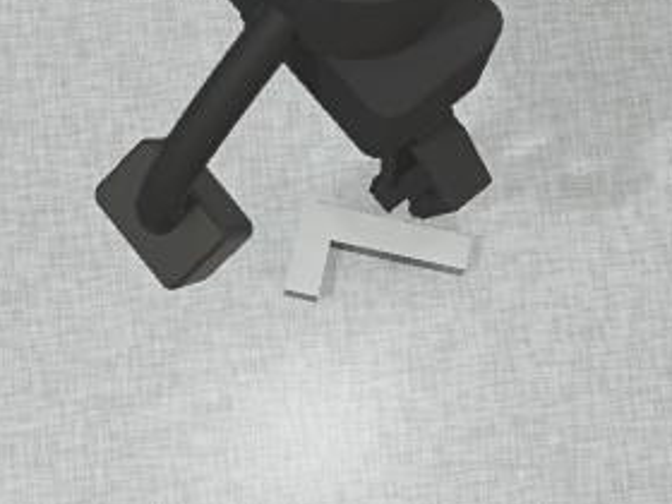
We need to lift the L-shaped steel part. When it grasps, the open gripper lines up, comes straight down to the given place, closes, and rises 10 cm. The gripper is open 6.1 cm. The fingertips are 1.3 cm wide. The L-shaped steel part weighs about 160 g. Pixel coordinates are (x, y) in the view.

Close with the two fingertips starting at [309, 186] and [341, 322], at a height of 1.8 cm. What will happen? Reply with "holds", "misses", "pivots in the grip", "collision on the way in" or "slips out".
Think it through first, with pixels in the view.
Way in: clear.
Between the pads: nothing. They close 0.4 cm short of it.
Answer: misses
